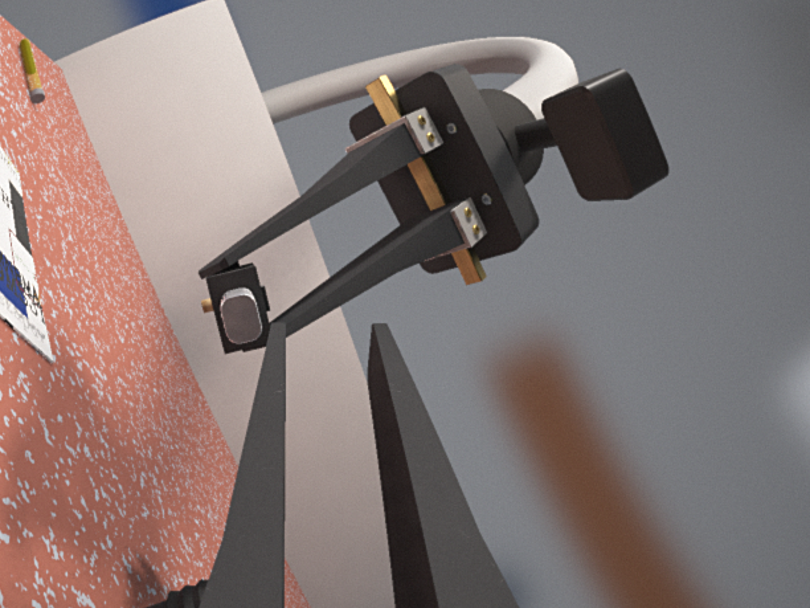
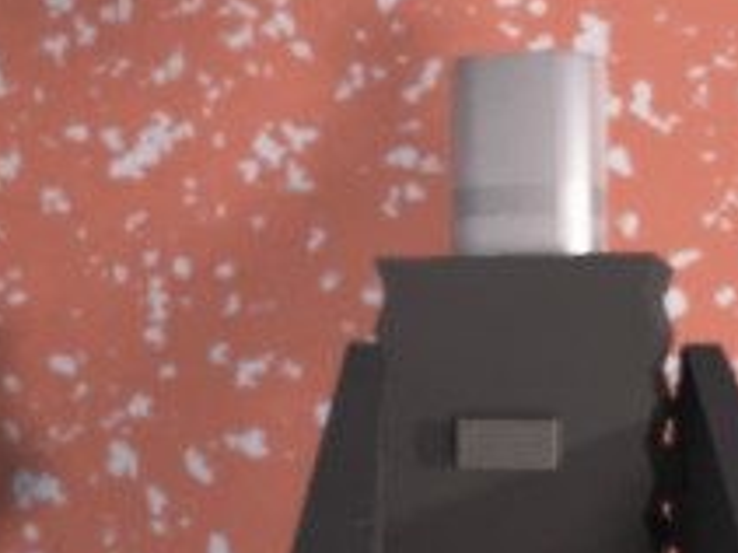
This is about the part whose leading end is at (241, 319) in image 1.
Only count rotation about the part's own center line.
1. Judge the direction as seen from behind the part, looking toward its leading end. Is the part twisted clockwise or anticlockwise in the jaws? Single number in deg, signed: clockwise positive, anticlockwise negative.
-16
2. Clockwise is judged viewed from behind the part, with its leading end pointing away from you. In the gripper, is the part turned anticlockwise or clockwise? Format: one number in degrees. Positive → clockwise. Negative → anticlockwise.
-16
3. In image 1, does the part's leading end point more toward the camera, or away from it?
toward
